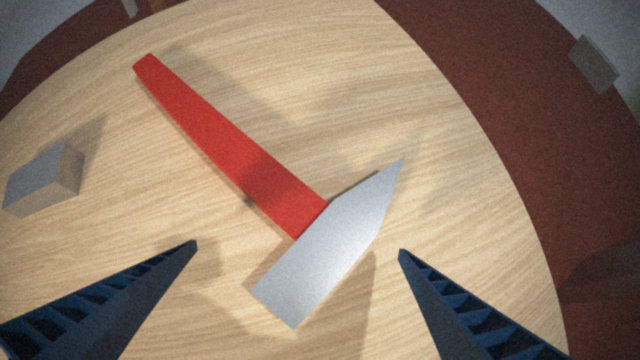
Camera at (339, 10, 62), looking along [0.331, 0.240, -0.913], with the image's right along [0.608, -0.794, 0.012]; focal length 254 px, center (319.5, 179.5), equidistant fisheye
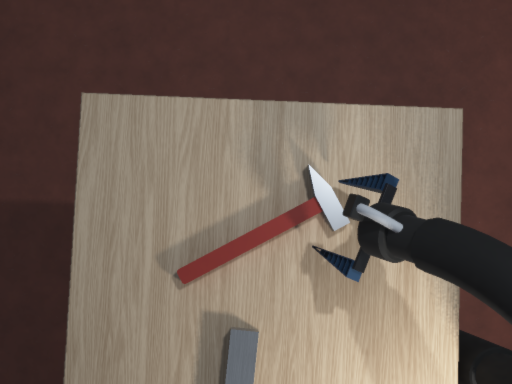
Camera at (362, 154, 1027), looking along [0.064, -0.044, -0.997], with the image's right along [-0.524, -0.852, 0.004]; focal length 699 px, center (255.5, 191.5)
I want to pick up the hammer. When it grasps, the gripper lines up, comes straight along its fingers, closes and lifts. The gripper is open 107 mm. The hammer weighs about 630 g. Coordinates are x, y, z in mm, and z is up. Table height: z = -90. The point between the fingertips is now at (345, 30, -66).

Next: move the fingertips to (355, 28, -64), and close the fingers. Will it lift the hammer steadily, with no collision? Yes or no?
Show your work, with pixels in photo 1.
Open fingertips: (208, 233) and (411, 240)
Their height above the table: 26 mm
Way in: clear.
The fingers overlap it by 5 mm from their tips.
They meet a corner or a slope.
That's too steep for friction to hold.
Answer: No
